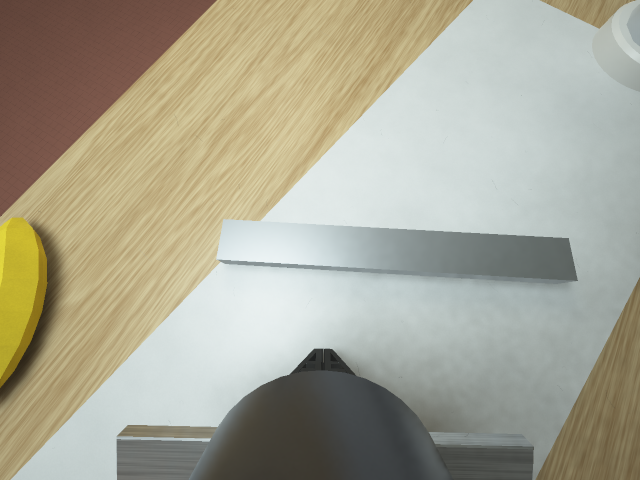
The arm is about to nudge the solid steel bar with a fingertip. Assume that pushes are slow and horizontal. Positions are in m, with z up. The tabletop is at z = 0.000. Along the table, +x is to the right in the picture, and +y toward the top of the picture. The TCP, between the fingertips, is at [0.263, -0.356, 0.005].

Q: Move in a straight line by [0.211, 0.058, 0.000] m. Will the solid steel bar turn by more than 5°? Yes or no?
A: No

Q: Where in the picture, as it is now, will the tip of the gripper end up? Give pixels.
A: [628, 261]

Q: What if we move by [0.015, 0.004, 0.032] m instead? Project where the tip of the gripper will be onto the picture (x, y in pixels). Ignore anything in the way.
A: [351, 352]
